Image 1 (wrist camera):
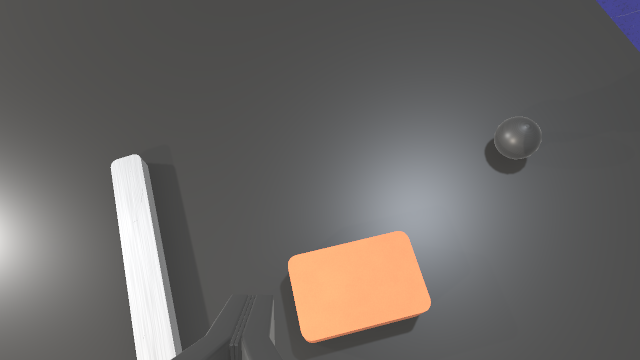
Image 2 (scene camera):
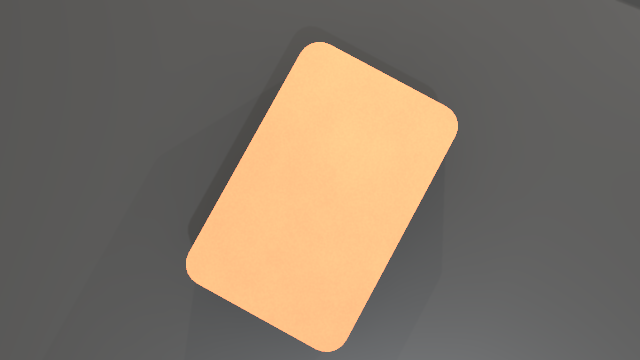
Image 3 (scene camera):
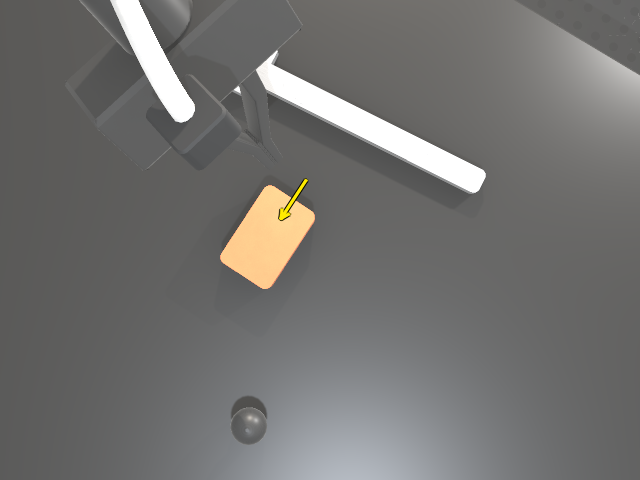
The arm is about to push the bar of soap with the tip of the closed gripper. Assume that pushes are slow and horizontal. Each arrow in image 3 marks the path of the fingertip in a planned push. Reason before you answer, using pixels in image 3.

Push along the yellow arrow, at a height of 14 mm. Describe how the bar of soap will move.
Center of mass: (268, 237)
Path: (305, 180) to (280, 218)
The line of the push goes through the center of mass.
That leaves almost no lever to turn it.
Answer: It slides along with almost no turn.
